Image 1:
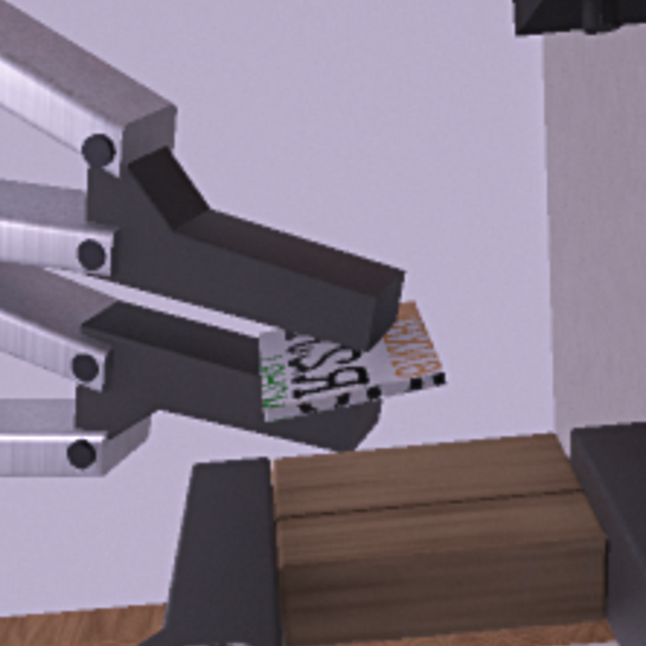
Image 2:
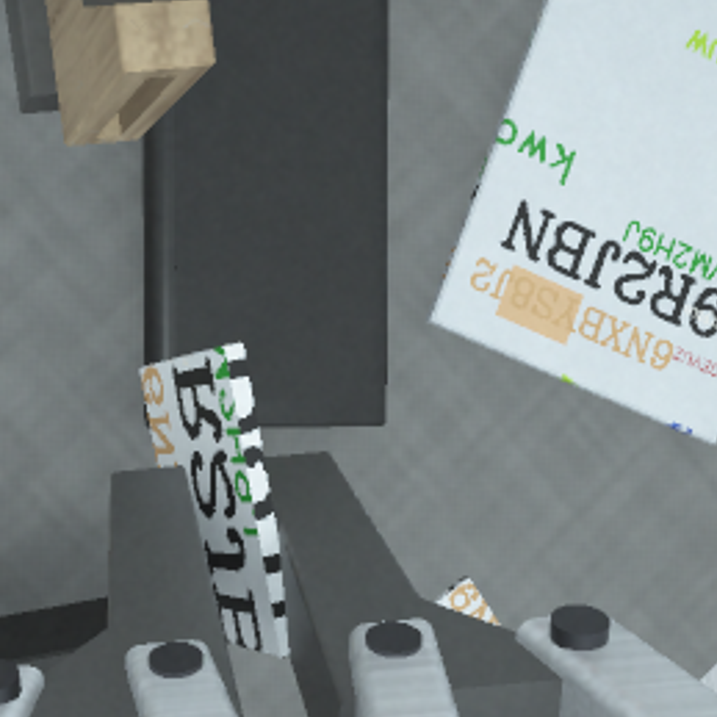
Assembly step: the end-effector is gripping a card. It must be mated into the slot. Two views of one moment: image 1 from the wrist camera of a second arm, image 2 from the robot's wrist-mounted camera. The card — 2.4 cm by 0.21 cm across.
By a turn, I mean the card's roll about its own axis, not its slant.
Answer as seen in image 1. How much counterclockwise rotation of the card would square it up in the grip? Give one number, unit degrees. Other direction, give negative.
-19
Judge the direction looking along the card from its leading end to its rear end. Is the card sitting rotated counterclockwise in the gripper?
yes
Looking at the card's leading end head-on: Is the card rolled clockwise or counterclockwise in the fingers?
counterclockwise
